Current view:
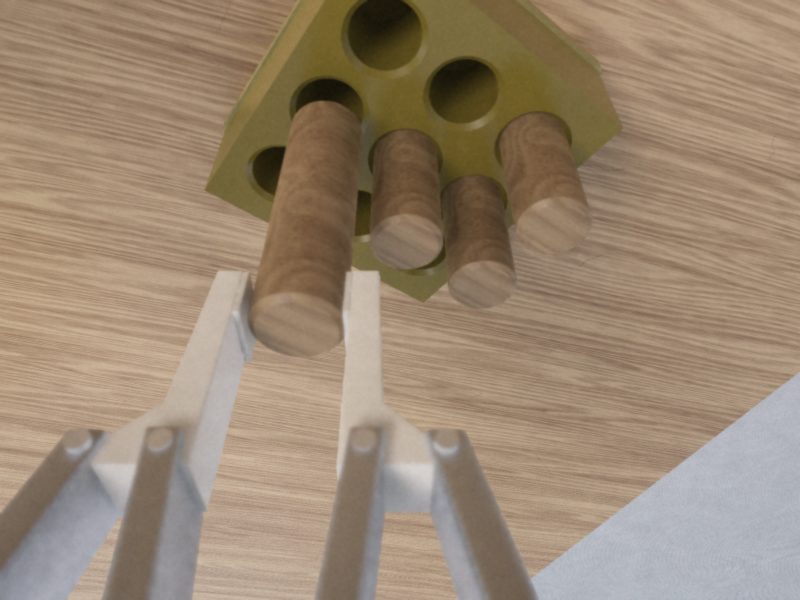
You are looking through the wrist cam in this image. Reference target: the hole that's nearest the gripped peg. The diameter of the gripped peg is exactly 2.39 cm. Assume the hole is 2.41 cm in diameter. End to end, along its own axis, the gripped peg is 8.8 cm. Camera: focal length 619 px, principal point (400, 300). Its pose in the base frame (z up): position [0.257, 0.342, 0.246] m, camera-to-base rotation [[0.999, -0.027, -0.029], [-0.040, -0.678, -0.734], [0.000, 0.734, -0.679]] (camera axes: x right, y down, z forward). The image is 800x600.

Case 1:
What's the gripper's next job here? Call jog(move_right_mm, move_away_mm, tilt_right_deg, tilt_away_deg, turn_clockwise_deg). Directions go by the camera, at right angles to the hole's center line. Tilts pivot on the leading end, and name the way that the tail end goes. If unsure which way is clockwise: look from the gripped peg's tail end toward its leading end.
jog(-0.1, 0.0, 0, 0, 0)

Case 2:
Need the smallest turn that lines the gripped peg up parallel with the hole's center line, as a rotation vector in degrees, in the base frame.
[0, 0, 0]

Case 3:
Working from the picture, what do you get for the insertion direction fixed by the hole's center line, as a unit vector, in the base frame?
[0.00, 0.00, -1.00]

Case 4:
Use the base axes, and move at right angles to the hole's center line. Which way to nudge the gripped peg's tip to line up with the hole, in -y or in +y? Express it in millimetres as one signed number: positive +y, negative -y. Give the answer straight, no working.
0.0

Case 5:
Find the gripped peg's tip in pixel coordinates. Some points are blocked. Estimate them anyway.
(327, 130)

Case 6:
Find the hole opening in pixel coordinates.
(329, 113)

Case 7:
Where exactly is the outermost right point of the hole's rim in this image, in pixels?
(363, 119)

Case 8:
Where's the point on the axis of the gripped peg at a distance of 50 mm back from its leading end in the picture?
(312, 227)

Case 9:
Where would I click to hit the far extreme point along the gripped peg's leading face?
(323, 155)

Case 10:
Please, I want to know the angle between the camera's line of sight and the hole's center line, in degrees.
31°

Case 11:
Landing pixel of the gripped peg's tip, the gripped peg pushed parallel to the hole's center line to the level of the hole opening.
(329, 113)

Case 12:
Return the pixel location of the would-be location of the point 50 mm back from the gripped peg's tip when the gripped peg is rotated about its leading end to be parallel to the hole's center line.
(313, 227)
